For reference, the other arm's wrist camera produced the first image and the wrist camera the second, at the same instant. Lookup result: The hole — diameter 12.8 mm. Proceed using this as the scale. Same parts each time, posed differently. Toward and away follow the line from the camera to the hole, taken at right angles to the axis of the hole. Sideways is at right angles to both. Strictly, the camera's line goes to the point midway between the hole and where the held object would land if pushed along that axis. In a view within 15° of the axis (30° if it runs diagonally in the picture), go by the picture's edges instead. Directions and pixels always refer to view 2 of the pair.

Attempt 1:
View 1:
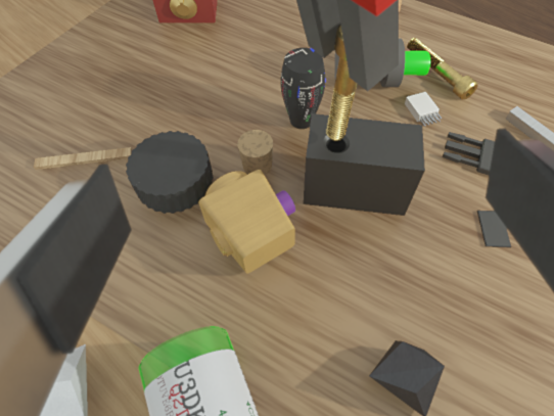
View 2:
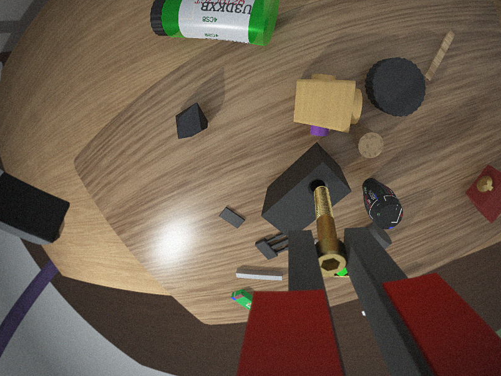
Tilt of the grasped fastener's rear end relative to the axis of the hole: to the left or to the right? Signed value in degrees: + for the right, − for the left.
-2
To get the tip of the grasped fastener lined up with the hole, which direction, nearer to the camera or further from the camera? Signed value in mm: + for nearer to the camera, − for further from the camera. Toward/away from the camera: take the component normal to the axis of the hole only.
1
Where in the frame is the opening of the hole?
(318, 187)

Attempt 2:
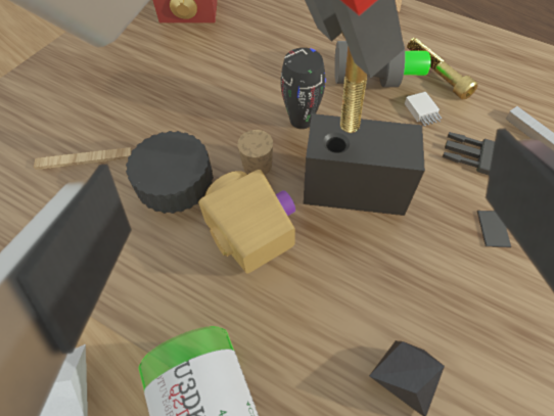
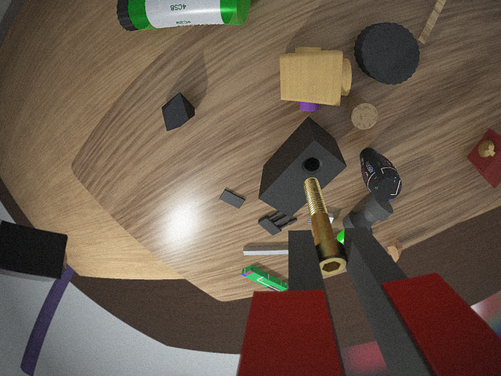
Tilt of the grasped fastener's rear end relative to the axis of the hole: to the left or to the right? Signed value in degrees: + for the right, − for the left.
3
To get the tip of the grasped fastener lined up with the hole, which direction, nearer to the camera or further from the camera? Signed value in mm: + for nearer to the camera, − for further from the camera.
7
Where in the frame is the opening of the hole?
(312, 165)

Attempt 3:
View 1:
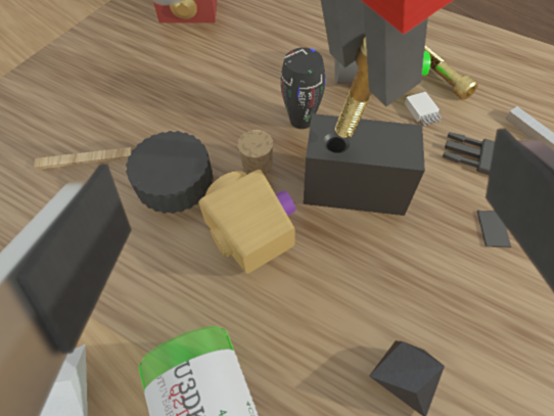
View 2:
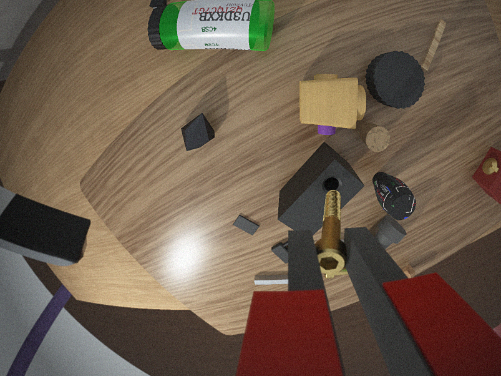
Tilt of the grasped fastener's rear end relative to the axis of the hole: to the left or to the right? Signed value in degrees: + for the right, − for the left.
-11
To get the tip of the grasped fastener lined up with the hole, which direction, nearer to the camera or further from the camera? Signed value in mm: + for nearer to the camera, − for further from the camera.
4
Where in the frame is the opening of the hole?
(332, 185)

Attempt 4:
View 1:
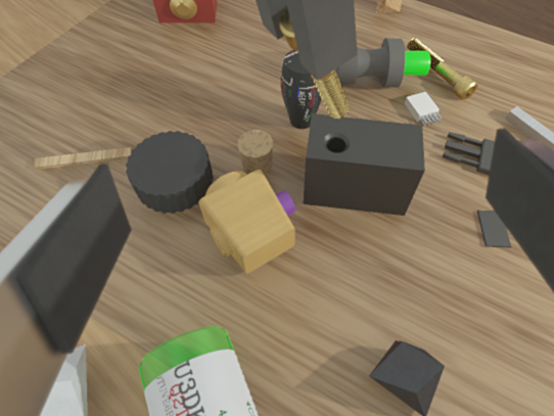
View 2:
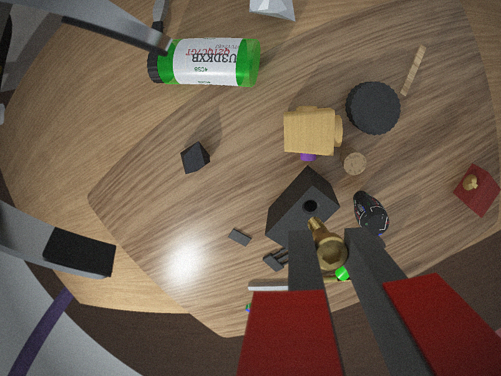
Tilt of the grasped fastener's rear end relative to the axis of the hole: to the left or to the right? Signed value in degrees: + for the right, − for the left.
4
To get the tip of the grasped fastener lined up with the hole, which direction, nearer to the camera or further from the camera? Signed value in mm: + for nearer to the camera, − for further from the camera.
-2
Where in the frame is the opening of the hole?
(310, 207)
